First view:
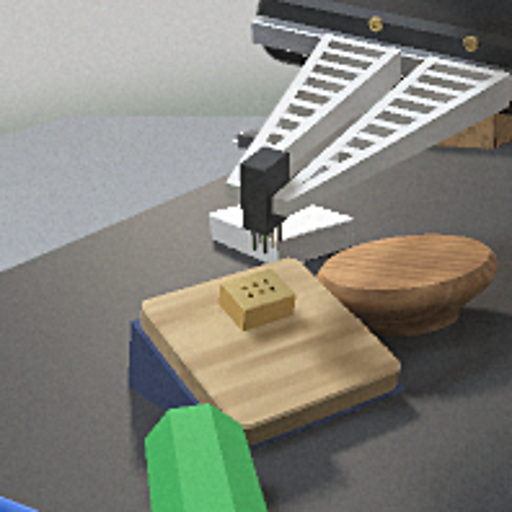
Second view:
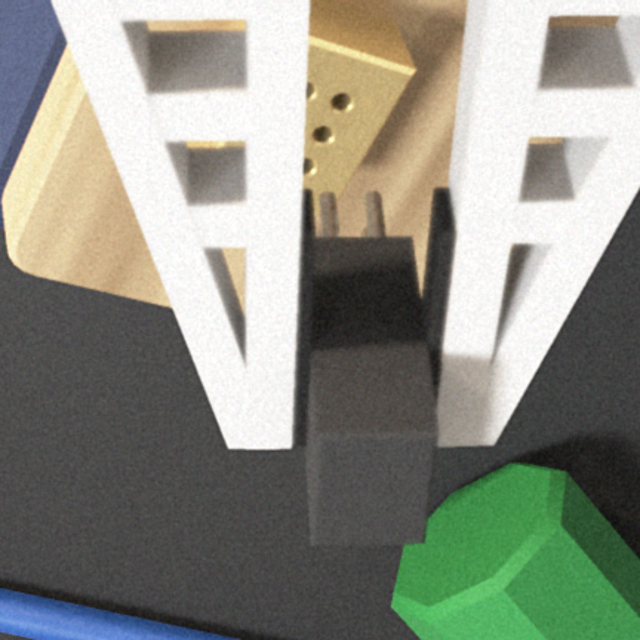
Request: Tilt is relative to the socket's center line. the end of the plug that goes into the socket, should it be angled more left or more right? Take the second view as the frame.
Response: left
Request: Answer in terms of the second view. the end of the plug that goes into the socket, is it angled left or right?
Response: right
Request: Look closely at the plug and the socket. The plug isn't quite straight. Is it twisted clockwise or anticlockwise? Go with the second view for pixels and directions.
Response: anticlockwise
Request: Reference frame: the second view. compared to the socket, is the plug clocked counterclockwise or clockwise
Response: counterclockwise
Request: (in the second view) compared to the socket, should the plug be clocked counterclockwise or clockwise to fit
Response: clockwise
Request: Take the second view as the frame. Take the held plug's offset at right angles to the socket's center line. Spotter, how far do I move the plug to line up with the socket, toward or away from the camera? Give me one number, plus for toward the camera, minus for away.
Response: -0.7 mm
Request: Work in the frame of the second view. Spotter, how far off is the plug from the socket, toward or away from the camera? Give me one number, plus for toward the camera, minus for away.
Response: +0.7 mm
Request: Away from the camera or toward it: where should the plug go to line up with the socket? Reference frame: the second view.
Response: Away from it
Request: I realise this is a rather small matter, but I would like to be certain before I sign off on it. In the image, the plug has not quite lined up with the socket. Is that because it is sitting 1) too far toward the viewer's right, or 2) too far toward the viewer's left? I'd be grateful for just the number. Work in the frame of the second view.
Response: 1
